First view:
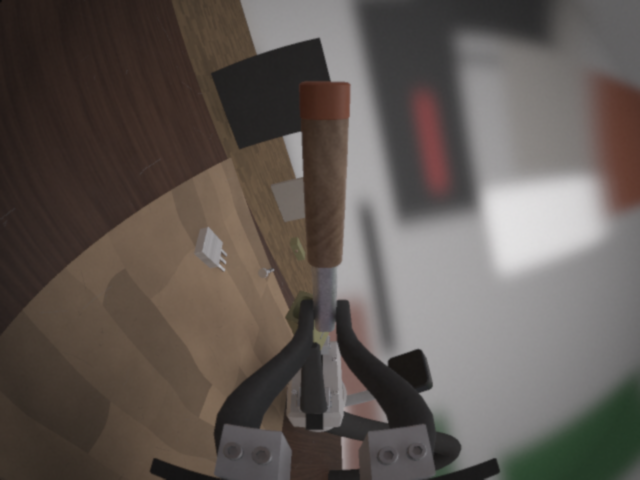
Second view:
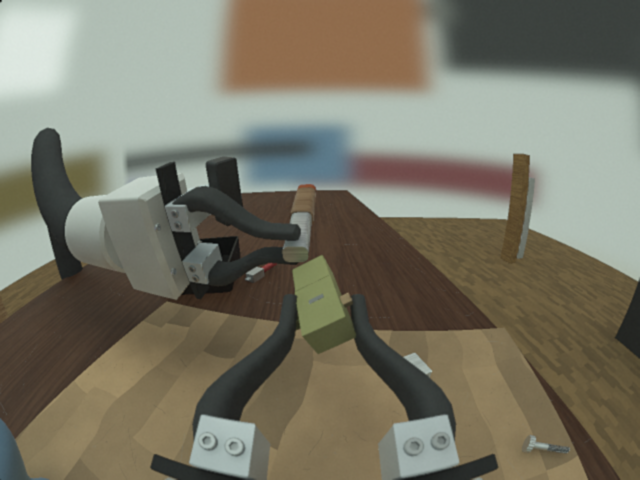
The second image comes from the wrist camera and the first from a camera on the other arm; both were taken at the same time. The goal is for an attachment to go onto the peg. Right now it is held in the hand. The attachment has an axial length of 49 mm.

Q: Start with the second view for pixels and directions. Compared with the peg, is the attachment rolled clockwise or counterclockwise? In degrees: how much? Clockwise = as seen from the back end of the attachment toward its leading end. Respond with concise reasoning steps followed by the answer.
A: Across its leading end, its midline runs from [298, 279] to [328, 264]
Matched to the peg, that would run from [296, 274] to [329, 270]
So it's rolled about 24° counterclockwise
Final answer: Counterclockwise, 24°

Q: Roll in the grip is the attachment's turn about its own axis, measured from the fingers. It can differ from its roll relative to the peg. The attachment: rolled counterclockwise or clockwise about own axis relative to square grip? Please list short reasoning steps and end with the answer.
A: Across its leading end, its midline runs from [298, 279] to [328, 264]
Square in the fingers, that would run from [296, 273] to [329, 270]
So it's rolled about 25° counterclockwise
Final answer: Counterclockwise

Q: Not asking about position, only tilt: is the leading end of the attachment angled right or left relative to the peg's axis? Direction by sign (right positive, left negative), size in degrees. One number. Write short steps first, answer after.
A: Leading end at [312, 272]
30 mm back along its center line: [322, 306]
If it were straight, that would be at [310, 311]
The difference has a component of 10.9 px right
At about 2.14 px/mm, that's 10.9 / 2.14 = 5.1 mm
Its back end leans asin(5.1 / 30) = 10° that way, so its leading end points left
Final answer: -10

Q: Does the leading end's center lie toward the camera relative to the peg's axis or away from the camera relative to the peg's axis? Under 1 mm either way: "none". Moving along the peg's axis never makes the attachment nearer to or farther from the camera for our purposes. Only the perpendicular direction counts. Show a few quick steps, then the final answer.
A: The second view: leading end at [312, 272], peg at [295, 254]
The first view: leading end at [304, 308], peg at [324, 320]
Let g be the gap along the axis, d the offset away from the second view's camera, and s the offset to the right in the second view
s ≈ 10.8 mm
In the second view it looks 8.2 mm out along the axis: 0.56 g + 0.82 d - 0.06 s = 8.2
In the first view it looks -10.8 mm across the axis (right is positive): -0.99 d - 0.15 s = -10.8
Solving: g = 2.2 mm, d = 9.3 mm
Final answer: Away

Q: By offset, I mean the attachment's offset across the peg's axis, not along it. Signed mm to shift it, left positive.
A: 10.8 mm

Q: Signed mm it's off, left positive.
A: -10.8 mm

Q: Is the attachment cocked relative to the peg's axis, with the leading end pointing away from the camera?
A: Yes
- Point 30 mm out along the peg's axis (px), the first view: [324, 348]
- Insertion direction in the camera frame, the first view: [0.00, -0.79, -0.61]
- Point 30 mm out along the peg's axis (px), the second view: [289, 291]
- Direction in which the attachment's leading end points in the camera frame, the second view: [-0.19, -0.43, 0.88]
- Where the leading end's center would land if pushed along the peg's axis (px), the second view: [313, 269]
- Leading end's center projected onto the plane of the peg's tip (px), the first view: [304, 305]

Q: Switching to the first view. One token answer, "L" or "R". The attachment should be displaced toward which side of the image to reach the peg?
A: R
